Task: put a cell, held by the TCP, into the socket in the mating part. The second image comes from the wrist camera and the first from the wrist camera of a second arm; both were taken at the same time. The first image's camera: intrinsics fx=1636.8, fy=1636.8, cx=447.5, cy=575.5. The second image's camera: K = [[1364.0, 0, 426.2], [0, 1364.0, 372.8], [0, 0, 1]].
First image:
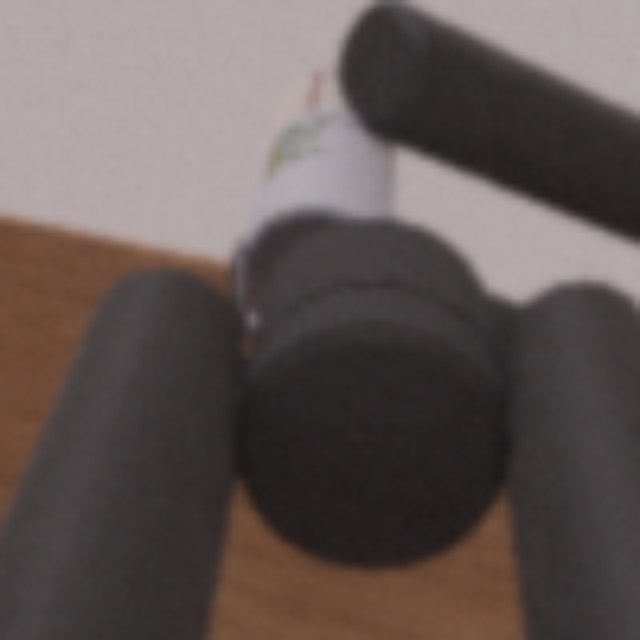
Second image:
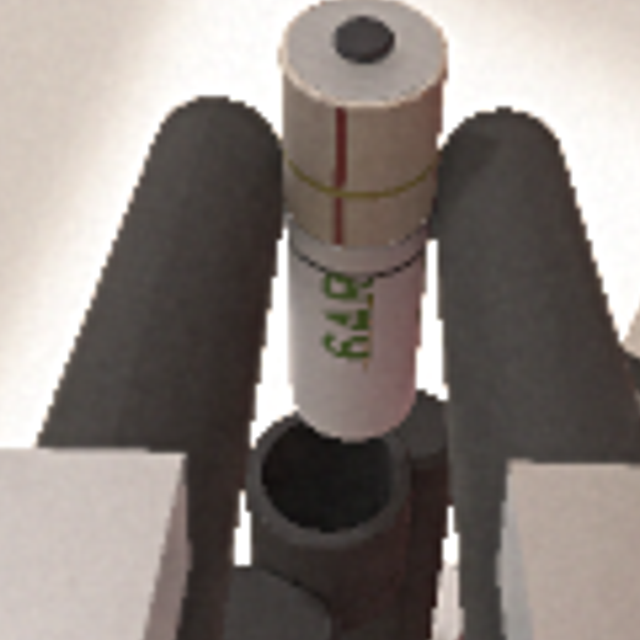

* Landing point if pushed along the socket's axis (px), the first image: (309, 328)
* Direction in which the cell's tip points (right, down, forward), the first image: [0.03, 0.51, -0.86]
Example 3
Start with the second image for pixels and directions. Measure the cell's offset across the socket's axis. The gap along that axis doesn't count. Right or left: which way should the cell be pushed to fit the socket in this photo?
It should be pushed to the left.
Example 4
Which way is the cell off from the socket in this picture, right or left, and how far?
Right, 2.5 mm
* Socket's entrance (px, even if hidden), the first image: (375, 331)
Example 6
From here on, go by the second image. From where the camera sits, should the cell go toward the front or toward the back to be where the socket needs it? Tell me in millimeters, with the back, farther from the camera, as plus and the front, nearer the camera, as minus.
-4.9 mm
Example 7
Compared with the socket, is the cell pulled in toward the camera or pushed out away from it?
Pushed out
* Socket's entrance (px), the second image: (329, 472)
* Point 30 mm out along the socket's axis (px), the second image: (330, 316)
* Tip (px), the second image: (352, 388)
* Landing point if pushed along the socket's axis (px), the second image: (351, 437)
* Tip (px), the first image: (315, 284)
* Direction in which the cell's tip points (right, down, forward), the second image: [-0.06, 0.58, 0.81]
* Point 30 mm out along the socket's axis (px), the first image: (378, 217)
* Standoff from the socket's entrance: 10.4 mm
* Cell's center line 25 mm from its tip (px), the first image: (325, 198)
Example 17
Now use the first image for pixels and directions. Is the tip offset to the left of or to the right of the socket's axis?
Left
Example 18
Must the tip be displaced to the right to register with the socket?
Yes
